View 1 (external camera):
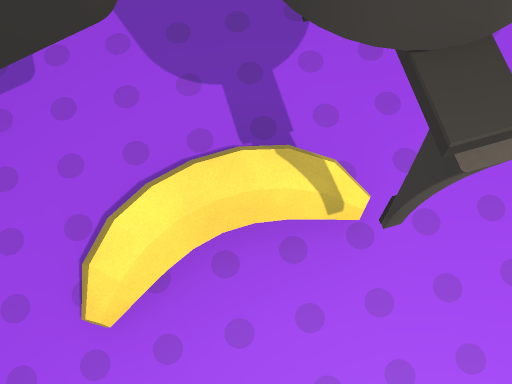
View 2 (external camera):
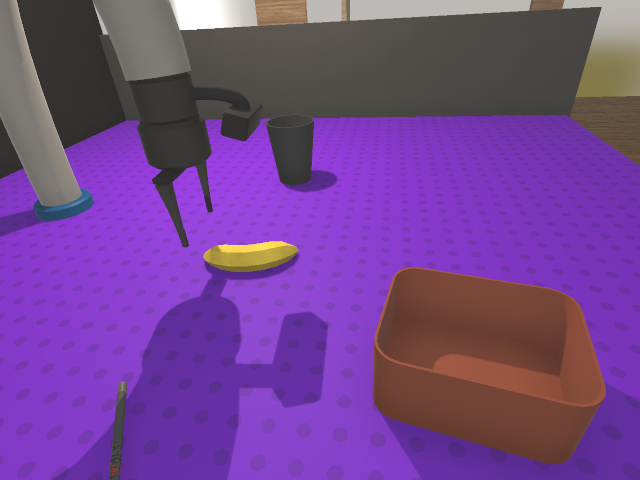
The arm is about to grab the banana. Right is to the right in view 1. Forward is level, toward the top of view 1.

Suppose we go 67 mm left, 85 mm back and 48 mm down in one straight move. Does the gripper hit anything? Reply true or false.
true
